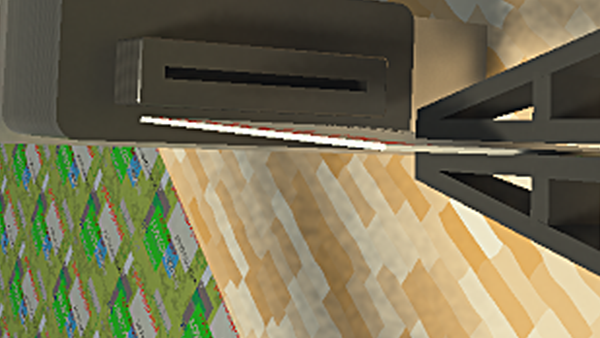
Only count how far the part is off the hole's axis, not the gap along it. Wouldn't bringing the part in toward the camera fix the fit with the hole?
No

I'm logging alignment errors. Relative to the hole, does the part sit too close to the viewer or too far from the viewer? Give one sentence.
It sits too close to the viewer.

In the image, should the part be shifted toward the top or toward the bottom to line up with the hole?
Toward the top

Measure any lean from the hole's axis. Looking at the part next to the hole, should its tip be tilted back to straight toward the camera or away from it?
Its tip should be tilted back toward the camera.

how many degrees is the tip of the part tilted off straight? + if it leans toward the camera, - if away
-2°

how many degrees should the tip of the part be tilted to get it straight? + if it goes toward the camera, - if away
+2°
